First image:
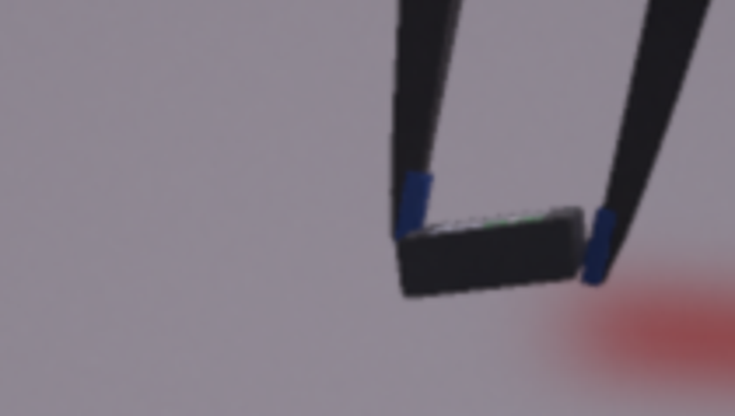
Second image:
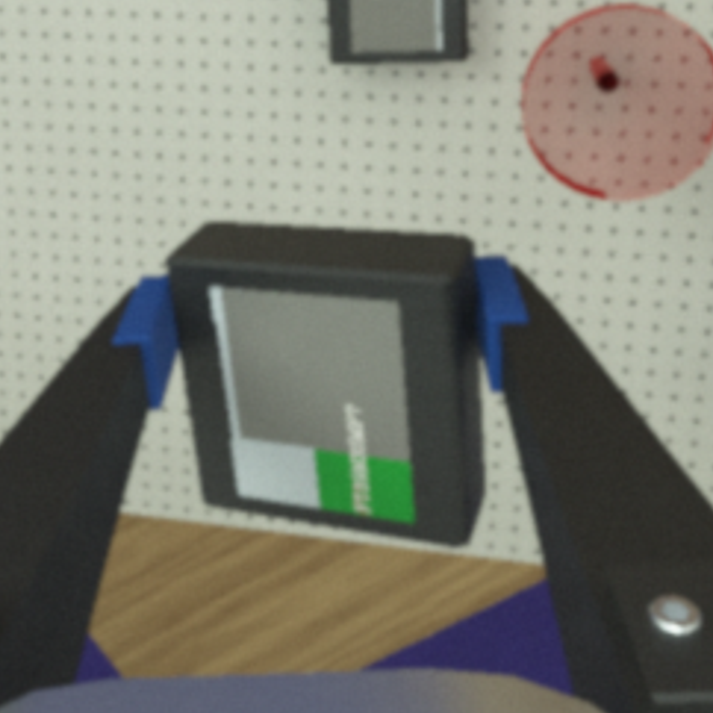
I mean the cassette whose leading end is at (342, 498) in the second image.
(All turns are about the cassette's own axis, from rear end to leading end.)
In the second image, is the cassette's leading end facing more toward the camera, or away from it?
Away
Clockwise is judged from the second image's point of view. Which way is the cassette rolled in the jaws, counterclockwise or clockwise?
Clockwise
